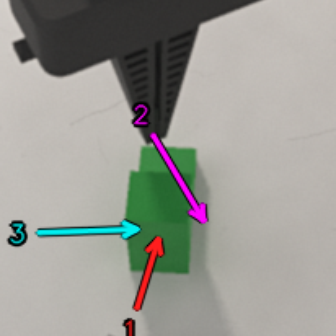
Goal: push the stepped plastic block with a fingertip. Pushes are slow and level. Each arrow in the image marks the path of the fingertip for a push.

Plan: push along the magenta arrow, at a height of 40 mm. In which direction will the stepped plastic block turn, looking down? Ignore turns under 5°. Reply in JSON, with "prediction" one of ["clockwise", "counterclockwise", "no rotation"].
{"prediction": "clockwise"}
